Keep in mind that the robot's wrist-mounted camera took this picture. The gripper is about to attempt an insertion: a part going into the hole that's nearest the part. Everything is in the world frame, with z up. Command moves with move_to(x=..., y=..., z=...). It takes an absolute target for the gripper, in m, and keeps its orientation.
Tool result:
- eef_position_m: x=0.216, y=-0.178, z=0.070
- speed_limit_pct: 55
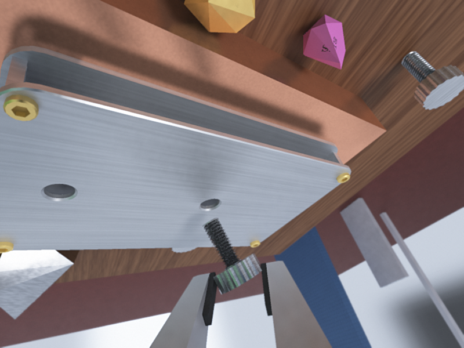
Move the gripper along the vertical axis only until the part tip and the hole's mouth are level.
move_to(x=0.216, y=-0.178, z=0.063)
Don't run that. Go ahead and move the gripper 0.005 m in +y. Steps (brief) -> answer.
Now at x=0.216, y=-0.178, z=0.070
Move by x=0.000, y=0.005, z=0.000
x: 0.216 + 0.000 = 0.216
y: -0.178 + 0.005 = -0.173
z: 0.070 + 0.000 = 0.070
Final answer: move_to(x=0.216, y=-0.173, z=0.070)
